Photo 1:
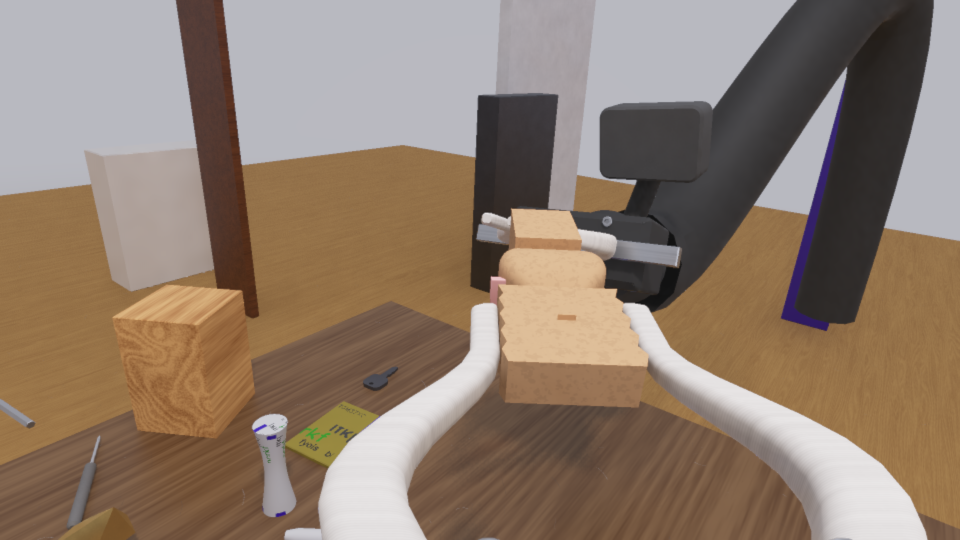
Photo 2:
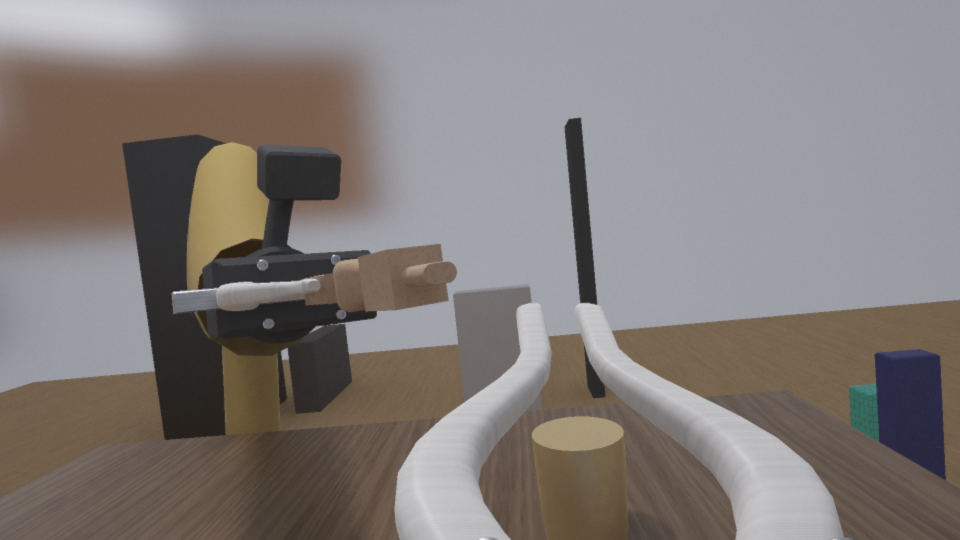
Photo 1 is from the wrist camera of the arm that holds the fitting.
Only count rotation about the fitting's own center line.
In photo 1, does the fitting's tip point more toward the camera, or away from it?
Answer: Away
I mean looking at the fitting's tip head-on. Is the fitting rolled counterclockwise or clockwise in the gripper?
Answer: Counterclockwise
